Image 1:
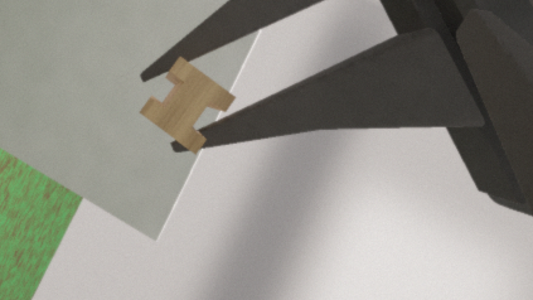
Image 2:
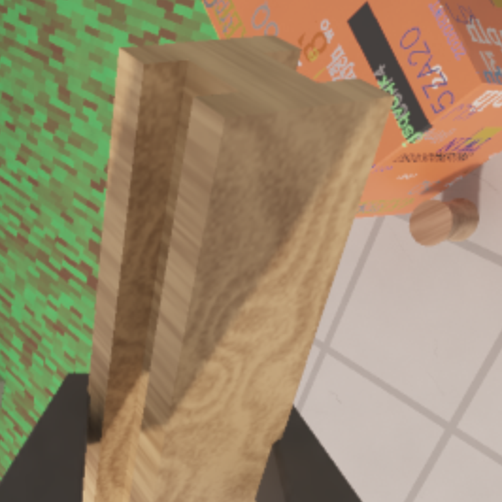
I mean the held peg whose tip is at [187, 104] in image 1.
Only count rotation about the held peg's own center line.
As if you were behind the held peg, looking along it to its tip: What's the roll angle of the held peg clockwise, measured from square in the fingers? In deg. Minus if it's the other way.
29

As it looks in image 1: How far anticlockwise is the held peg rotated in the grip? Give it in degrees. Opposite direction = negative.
29
